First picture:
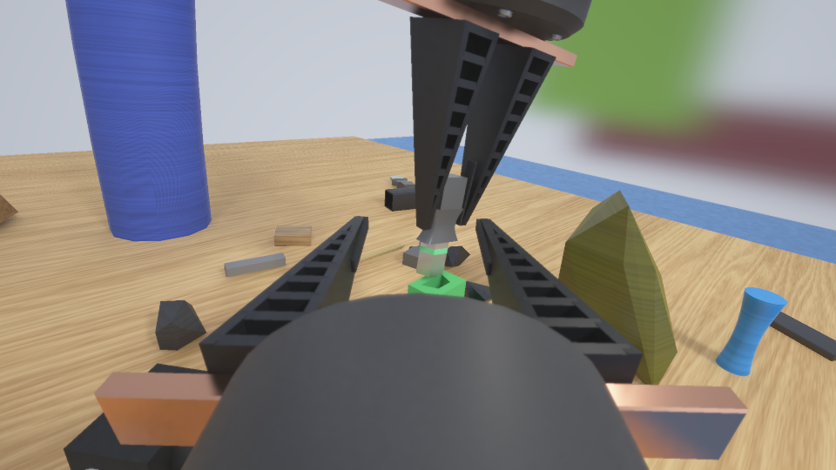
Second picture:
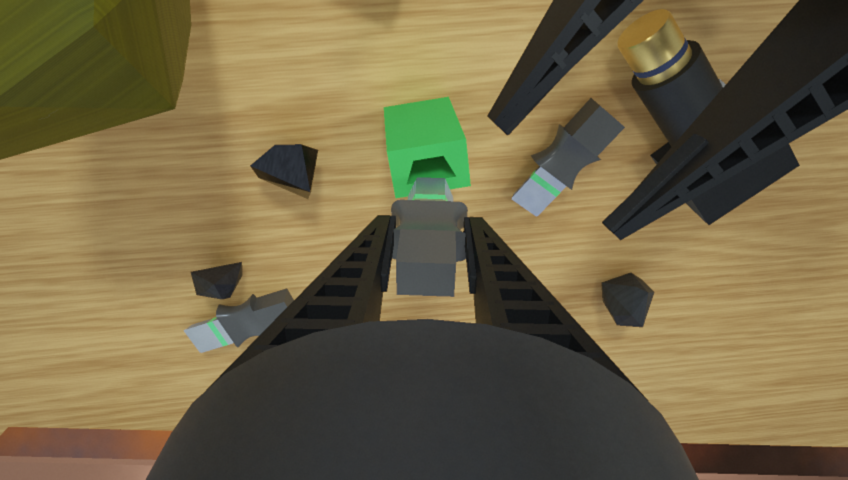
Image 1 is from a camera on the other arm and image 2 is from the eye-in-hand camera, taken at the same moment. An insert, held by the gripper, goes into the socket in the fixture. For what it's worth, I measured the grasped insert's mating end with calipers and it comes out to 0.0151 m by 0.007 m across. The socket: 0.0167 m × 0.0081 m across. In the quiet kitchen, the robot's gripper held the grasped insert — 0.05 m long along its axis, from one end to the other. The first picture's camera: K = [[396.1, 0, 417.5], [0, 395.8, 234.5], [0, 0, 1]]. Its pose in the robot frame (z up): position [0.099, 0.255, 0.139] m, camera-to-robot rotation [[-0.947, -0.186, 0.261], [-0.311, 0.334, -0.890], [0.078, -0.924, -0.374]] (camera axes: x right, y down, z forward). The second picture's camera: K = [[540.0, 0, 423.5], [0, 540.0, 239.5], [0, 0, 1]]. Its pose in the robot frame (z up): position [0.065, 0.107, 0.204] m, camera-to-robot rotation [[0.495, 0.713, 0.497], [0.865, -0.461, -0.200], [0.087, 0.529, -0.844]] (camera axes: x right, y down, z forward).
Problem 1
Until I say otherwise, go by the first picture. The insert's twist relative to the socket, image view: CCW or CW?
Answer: CW
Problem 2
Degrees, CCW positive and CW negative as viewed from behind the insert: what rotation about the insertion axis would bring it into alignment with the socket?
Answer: 9°
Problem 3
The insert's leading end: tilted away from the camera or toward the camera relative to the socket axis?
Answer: toward
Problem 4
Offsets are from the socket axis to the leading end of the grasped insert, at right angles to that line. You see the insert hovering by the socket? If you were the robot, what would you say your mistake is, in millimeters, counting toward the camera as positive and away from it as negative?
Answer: -3 mm
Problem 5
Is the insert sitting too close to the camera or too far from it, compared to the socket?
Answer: Too far
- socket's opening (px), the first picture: (437, 282)
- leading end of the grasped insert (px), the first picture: (431, 273)
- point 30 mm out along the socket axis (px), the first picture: (444, 225)
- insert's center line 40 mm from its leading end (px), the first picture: (445, 195)
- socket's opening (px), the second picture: (429, 169)
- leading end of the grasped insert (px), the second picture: (430, 187)
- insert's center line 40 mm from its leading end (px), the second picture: (426, 257)
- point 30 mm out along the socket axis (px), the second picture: (440, 214)
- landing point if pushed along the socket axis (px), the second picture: (430, 183)
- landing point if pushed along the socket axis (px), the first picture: (430, 278)
